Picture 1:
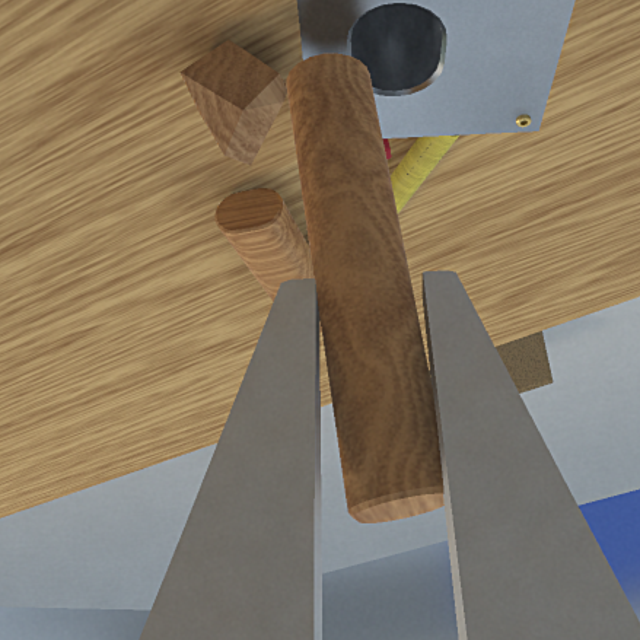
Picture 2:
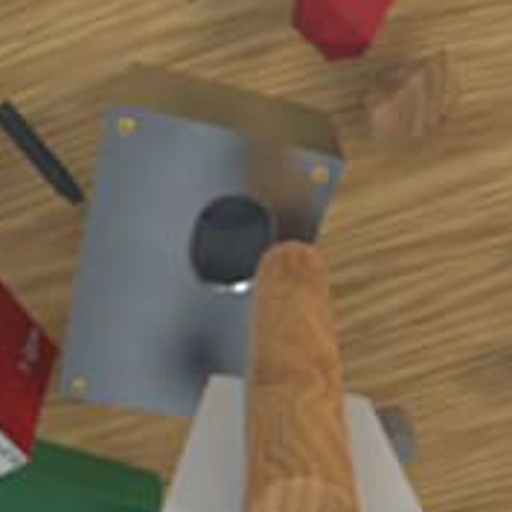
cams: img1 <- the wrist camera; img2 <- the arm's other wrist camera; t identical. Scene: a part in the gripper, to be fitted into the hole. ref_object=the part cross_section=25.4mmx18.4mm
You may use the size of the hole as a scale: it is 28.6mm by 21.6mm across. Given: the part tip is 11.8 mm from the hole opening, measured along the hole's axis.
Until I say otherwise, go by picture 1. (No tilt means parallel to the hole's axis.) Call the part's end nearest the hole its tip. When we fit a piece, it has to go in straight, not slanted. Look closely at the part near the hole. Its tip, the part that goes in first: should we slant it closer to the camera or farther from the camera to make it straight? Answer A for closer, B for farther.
B
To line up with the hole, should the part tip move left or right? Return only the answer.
right
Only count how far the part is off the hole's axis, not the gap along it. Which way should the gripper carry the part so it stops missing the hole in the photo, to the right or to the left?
It should carry it to the right.
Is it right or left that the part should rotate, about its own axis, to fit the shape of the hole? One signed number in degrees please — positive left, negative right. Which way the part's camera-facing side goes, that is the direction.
-6
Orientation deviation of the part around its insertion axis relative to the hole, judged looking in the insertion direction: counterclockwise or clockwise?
counterclockwise
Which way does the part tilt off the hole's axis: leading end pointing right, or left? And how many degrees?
left, 4°
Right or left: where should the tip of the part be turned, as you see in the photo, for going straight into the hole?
right
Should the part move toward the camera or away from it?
away
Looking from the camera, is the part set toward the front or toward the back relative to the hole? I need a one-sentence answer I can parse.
It is set toward the front.
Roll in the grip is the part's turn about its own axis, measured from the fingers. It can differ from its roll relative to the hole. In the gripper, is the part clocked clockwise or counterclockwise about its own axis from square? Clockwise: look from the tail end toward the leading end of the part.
counterclockwise
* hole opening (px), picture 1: (397, 52)
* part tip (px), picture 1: (330, 87)
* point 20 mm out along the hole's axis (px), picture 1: (406, 117)
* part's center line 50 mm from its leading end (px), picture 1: (364, 286)
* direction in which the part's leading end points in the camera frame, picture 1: [-0.22, -0.89, 0.41]
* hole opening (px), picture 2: (231, 244)
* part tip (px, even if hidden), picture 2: (289, 283)
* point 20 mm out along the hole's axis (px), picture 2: (230, 282)
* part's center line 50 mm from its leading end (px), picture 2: (292, 389)
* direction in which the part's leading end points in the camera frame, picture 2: [-0.14, -0.54, 0.83]
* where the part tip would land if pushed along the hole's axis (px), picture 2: (286, 262)
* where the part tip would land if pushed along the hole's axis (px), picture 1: (327, 50)
